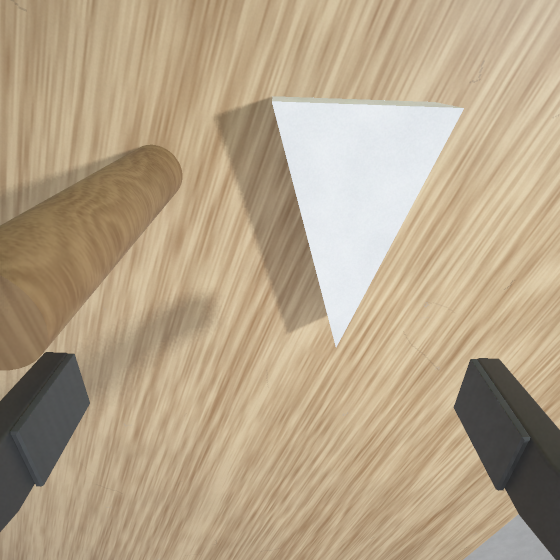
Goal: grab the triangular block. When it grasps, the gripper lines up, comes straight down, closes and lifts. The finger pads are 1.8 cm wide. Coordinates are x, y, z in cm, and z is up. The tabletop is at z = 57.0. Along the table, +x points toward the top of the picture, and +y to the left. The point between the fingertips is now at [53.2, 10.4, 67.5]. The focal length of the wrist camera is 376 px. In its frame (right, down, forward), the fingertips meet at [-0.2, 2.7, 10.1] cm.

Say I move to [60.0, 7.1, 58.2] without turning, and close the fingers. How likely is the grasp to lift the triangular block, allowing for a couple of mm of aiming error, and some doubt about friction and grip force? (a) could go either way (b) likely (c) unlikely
a

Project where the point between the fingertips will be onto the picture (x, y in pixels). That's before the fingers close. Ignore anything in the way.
[360, 83]

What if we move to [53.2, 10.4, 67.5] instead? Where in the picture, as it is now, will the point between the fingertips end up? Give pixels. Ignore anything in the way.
[276, 381]

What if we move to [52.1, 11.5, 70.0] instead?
[225, 498]
